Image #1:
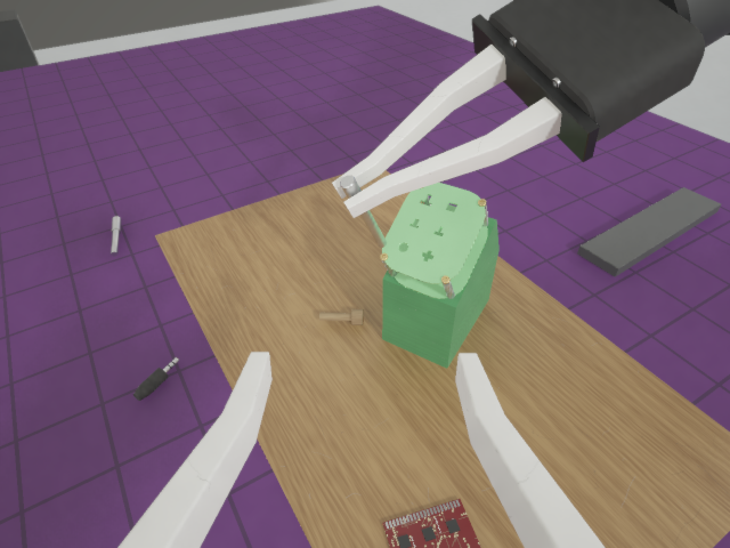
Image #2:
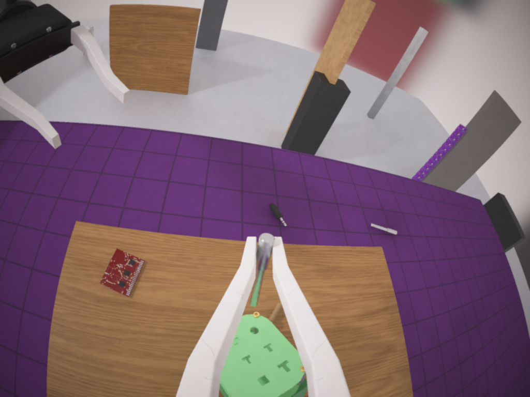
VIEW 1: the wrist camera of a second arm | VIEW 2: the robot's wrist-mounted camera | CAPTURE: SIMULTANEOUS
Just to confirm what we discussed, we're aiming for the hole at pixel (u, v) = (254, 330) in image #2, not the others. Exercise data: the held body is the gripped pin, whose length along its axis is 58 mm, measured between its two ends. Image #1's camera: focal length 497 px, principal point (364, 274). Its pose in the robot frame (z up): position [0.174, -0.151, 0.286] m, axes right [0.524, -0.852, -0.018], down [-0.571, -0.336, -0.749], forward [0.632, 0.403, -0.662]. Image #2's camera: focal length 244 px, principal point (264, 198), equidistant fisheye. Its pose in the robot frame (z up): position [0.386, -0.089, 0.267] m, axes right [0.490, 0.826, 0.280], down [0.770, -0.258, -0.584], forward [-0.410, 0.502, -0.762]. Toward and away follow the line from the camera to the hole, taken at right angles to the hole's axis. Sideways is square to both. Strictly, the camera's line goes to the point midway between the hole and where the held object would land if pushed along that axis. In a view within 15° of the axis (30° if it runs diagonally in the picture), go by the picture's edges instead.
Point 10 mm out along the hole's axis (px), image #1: (399, 240)
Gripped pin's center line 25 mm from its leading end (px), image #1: (368, 219)
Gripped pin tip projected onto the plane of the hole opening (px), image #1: (389, 256)
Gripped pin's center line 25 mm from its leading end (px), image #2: (258, 279)
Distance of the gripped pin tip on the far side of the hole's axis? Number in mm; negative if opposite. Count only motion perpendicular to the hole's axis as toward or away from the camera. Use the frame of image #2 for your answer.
10.3
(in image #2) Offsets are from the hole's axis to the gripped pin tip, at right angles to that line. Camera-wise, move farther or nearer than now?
Nearer
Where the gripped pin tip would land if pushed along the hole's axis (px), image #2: (254, 318)
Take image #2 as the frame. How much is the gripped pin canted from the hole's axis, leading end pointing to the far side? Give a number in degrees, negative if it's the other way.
0.8
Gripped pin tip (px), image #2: (253, 303)
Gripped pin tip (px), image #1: (382, 243)
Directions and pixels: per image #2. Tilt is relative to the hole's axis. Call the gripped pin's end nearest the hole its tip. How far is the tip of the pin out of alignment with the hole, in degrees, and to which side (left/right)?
8.5 degrees, left
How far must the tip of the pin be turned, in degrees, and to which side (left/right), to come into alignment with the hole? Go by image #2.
8.5 degrees, right
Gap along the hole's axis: 18.4 mm
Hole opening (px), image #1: (403, 247)
